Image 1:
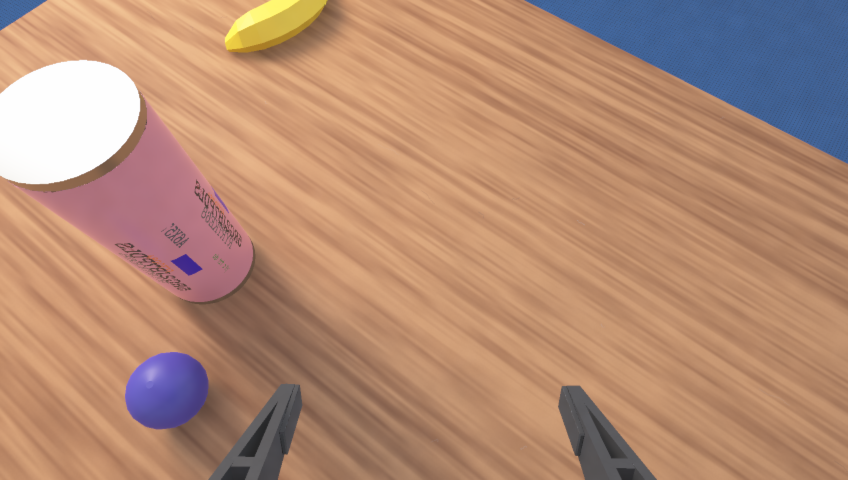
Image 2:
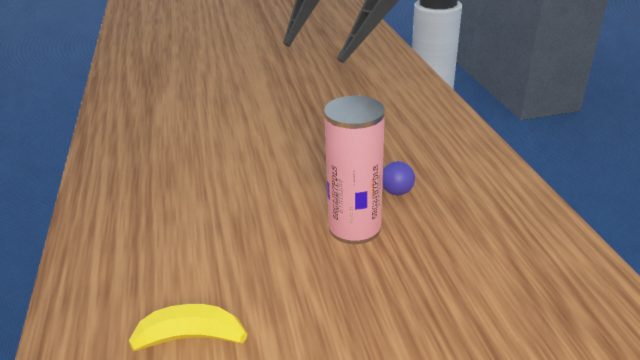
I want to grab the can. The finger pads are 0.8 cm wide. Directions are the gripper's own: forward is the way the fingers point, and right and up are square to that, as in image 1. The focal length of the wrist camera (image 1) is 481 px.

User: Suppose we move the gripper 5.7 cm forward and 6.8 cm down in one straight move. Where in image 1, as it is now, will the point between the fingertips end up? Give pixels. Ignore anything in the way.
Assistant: [425, 418]

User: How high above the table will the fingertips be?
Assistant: 3.8 cm

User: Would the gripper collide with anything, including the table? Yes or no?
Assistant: No

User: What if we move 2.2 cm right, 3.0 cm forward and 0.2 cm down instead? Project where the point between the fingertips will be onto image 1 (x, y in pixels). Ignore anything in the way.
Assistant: [493, 338]

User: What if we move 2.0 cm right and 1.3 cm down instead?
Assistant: [495, 429]
